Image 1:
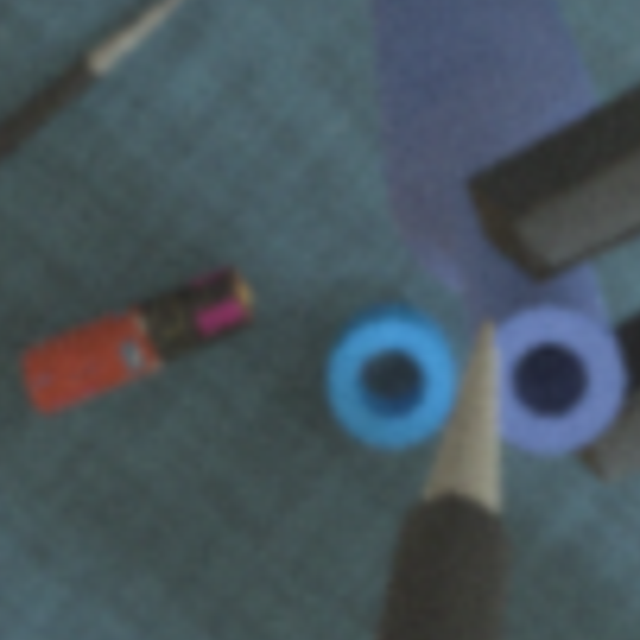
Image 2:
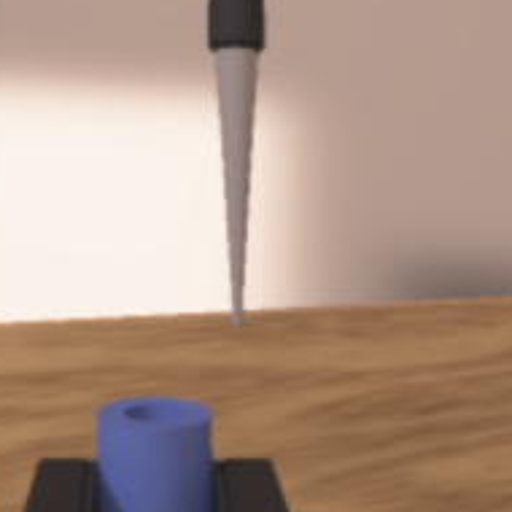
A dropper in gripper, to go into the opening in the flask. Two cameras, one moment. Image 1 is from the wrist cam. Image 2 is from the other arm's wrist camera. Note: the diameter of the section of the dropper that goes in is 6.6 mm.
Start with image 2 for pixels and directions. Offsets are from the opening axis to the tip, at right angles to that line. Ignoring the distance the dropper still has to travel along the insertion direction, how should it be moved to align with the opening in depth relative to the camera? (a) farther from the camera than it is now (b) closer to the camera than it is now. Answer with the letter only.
b
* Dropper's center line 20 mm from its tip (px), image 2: (236, 171)
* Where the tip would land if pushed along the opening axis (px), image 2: (239, 405)
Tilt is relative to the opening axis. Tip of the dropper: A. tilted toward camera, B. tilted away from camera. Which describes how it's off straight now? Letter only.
A
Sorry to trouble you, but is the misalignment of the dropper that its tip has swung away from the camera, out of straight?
No
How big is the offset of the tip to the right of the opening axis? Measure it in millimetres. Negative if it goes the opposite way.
11
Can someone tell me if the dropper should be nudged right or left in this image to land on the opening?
It should be nudged left.
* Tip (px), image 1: (488, 327)
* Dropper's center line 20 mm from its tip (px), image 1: (472, 430)
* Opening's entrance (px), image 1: (549, 380)
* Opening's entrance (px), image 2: (154, 412)
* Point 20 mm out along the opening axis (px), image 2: (153, 245)
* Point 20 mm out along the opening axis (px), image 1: (574, 483)
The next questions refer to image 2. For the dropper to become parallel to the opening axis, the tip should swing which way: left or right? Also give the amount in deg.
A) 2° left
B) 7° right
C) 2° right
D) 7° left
C
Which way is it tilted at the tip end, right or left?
left
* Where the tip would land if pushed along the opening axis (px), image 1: (480, 285)
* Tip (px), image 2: (237, 324)
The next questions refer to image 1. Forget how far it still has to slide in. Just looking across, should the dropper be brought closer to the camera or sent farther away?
farther away
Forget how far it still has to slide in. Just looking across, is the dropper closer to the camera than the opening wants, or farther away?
closer
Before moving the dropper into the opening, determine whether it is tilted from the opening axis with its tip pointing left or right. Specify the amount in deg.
8° right
